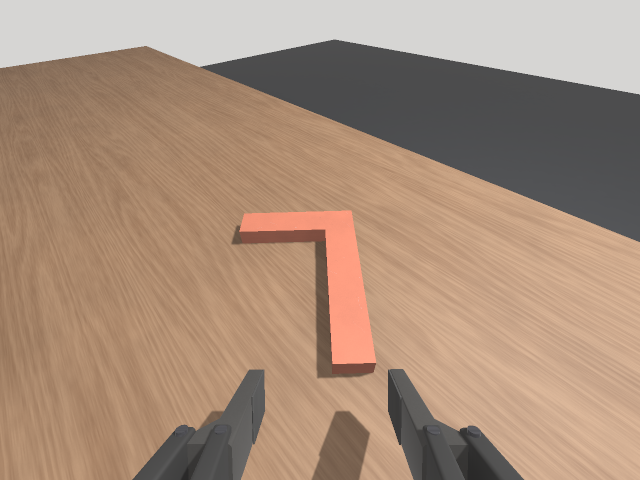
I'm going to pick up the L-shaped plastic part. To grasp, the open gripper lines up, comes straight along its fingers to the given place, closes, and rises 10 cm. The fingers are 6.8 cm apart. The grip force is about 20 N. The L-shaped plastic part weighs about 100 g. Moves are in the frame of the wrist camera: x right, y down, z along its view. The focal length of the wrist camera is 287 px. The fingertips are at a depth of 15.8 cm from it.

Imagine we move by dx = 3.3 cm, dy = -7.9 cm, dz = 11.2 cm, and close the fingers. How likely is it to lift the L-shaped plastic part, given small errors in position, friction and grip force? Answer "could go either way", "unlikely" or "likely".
likely

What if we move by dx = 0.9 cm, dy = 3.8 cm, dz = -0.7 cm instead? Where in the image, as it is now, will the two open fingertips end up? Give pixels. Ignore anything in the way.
(279, 469) and (409, 470)

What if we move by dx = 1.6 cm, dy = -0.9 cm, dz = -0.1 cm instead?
(292, 374) and (416, 373)

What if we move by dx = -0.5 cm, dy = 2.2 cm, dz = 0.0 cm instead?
(255, 428) and (378, 429)

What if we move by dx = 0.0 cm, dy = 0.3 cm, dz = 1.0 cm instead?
(268, 386) and (383, 386)
